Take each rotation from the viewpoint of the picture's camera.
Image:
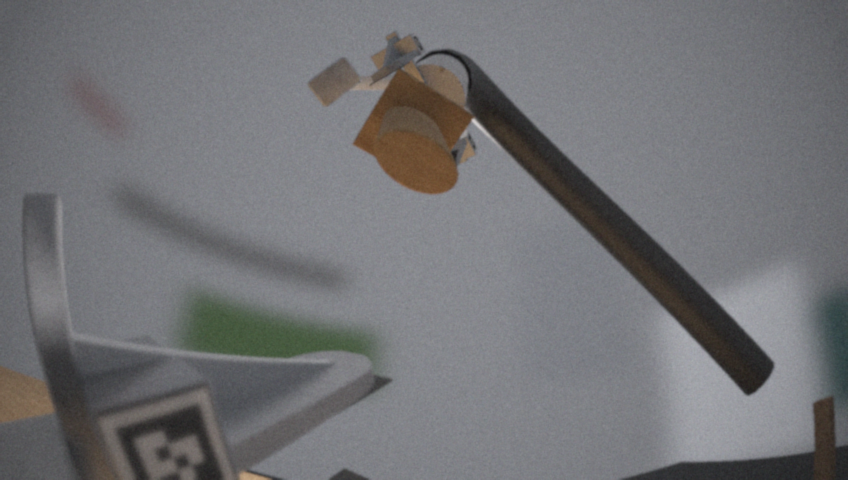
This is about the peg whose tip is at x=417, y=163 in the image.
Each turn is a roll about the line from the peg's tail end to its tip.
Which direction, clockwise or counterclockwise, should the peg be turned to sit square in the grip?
clockwise
